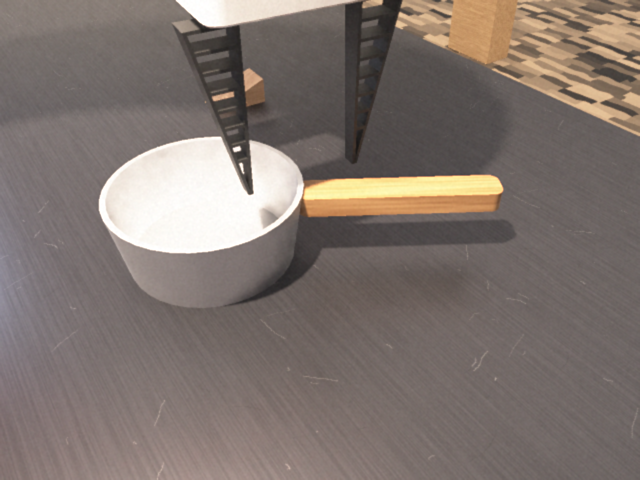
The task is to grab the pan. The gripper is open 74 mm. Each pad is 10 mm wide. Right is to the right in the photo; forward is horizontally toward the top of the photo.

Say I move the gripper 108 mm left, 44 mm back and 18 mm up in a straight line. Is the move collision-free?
Yes.
